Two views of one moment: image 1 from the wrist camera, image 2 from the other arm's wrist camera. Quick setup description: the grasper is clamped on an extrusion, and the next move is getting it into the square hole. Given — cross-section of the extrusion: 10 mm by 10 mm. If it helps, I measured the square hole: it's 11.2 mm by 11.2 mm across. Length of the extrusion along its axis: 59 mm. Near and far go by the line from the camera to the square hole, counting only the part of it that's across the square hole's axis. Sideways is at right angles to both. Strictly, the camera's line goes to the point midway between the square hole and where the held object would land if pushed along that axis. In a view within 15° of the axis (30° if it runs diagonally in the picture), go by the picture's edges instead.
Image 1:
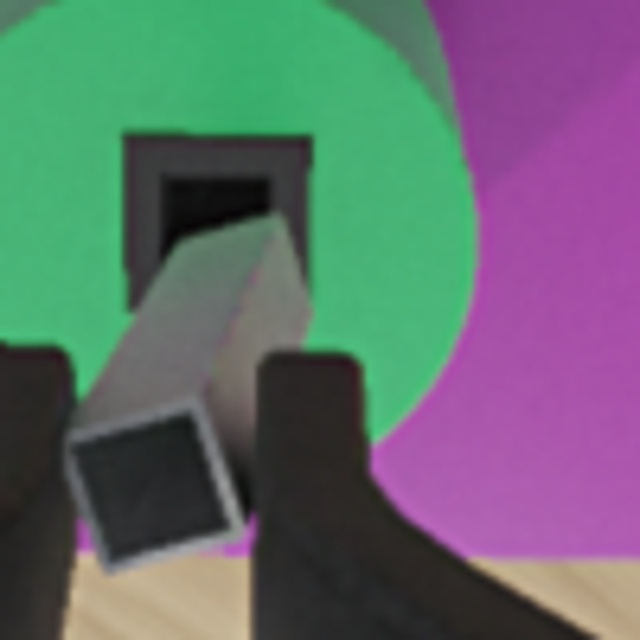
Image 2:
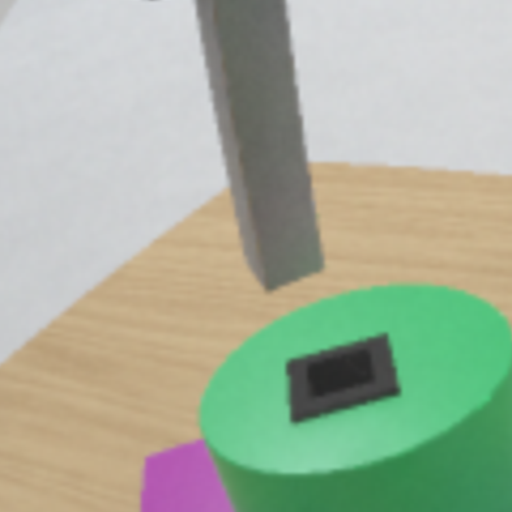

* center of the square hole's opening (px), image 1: x=216, y=229
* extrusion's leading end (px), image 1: x=245, y=281
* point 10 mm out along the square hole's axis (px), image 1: x=213, y=266
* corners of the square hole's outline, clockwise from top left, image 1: x=158, y=174, x=273, y=176, x=272, y=283, x=160, y=281
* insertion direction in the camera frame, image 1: [-0.02, -0.48, 0.88]
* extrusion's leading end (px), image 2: x=285, y=265
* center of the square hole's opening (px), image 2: x=340, y=372
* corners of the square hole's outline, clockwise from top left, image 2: x=306, y=364, x=368, y=347, x=375, y=381, x=310, y=399
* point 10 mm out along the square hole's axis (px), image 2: x=325, y=323
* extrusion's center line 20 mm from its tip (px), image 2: x=264, y=154
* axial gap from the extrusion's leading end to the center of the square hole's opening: 24 mm
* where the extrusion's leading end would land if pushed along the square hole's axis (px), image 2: x=322, y=391
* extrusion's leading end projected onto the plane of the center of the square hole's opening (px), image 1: x=249, y=188
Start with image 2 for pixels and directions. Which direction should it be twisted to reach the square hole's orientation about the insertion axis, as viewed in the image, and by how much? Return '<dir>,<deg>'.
clockwise,18
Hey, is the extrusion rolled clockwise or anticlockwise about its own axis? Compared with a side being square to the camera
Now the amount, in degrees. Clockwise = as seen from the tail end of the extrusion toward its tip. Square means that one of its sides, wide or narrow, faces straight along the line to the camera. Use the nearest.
Can't tell exactly from this view: somewhere between 11° anticlockwise and 42° anticlockwise. I'd look again from closer, or from another side.
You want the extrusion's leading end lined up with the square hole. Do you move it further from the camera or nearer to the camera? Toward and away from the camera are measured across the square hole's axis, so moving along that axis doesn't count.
further
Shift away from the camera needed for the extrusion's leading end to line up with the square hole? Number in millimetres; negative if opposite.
+4
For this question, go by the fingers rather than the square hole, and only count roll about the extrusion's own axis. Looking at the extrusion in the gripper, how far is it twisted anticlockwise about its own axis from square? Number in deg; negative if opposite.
+19
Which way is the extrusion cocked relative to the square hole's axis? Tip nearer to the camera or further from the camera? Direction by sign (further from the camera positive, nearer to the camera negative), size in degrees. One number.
+9
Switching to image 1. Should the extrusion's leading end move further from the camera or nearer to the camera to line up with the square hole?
further
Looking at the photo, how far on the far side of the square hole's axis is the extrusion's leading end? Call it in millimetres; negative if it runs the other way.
-5
